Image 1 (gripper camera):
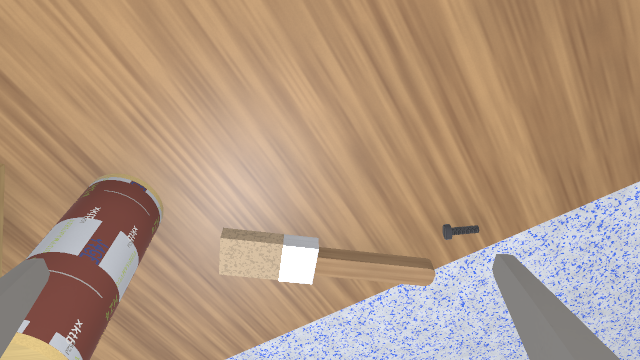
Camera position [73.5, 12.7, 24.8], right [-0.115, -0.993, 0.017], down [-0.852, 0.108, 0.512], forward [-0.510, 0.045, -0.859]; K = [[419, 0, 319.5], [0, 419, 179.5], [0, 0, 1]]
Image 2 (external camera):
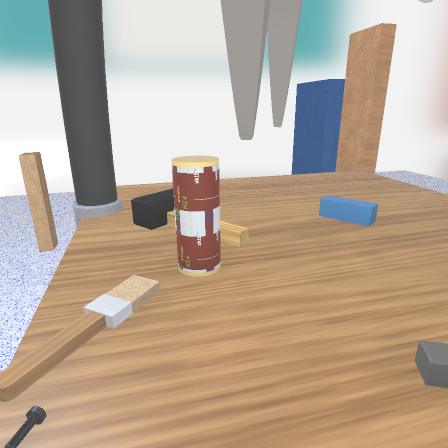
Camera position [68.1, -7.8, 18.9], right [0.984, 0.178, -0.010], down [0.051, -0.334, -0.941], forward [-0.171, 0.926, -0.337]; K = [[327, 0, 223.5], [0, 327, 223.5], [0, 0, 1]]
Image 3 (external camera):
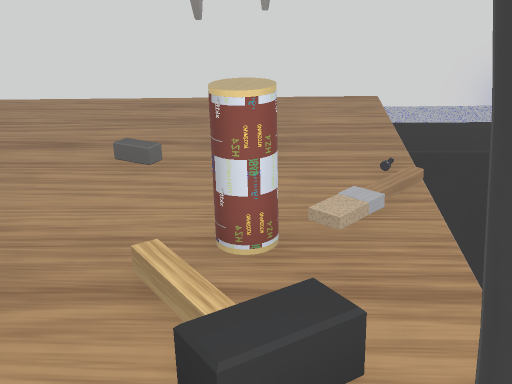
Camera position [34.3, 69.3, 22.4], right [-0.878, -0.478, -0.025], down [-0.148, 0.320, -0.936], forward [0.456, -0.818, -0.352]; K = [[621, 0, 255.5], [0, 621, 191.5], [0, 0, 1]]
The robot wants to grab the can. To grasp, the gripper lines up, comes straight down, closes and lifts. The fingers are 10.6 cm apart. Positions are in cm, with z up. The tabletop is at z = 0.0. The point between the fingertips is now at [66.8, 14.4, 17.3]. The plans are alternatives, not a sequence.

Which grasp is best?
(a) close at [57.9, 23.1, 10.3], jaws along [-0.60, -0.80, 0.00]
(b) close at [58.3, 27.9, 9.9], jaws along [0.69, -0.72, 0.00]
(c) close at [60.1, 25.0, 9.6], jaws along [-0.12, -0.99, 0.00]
(b)

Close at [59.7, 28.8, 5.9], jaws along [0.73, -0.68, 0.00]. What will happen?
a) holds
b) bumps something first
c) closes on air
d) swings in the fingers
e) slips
a

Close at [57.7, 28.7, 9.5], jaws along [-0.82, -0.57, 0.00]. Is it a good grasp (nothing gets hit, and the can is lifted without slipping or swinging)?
Yes

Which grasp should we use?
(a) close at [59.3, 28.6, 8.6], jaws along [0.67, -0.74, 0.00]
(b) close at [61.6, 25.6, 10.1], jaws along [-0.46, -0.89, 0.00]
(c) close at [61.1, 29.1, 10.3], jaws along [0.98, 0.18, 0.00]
(a)

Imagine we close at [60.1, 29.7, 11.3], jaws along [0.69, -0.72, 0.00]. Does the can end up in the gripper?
No

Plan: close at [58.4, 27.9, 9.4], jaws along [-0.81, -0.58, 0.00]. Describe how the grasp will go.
It's held firmly, and lifts cleanly.

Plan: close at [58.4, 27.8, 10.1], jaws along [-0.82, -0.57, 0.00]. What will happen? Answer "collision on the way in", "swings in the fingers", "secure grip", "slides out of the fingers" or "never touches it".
secure grip
